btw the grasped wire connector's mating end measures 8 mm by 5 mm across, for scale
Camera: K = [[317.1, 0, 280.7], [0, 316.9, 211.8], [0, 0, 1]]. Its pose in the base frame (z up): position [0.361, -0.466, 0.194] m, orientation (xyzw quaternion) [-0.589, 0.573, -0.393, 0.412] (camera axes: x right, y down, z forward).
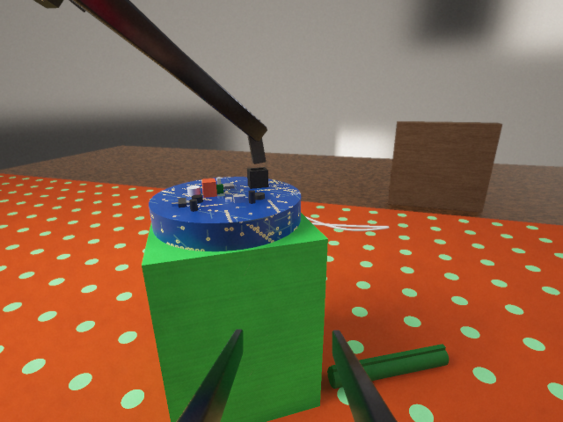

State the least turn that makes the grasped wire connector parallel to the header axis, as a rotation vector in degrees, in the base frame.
[8, 3, 0]
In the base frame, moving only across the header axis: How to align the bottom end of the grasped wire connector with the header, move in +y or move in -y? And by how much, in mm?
+y, 1.3 mm
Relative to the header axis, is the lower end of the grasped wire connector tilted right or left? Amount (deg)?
right, 8°
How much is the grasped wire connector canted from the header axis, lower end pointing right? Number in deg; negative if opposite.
8
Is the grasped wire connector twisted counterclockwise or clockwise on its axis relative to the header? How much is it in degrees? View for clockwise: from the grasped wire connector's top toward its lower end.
Unclear from this view: probably between 17° clockwise and 21° counterclockwise. A closer look or another angle would help.
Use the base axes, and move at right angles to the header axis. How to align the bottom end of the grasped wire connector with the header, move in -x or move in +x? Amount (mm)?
Can't tell exactly from this view: somewhere between 9.0 mm -x and 2.0 mm +x. I'd look again from closer, or from another side.
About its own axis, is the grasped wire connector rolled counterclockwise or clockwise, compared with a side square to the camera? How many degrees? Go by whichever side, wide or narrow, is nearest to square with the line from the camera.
Unclear from this view: probably between 18° clockwise and 19° counterclockwise. I'd look again from closer, or from another side.
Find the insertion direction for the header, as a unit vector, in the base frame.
[0.00, 0.00, -1.00]
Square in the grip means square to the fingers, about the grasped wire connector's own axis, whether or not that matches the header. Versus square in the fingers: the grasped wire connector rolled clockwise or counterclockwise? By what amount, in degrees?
Can't tell exactly from this view: probably between 25° clockwise and 12° counterclockwise. I'd look again from closer, or from another side.
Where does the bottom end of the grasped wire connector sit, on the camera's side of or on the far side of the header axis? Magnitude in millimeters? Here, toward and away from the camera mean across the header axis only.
Unclear from this view: probably between 9.0 mm to the camera's side and 4.0 mm to the far side. I'd look again from closer, or from another side.
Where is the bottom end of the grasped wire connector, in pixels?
(259, 162)
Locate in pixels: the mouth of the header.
(257, 169)
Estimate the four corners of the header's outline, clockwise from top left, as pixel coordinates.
(249, 168), (263, 167), (265, 169), (251, 170)
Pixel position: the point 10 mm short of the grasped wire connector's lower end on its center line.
(256, 147)
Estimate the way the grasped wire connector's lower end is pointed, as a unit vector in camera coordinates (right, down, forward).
[0.15, 0.91, 0.38]
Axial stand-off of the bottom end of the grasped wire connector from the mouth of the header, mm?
4.3 mm
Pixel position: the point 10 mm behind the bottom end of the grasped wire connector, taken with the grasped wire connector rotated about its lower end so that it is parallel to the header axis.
(258, 146)
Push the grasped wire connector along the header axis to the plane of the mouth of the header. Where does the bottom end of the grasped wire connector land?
(259, 169)
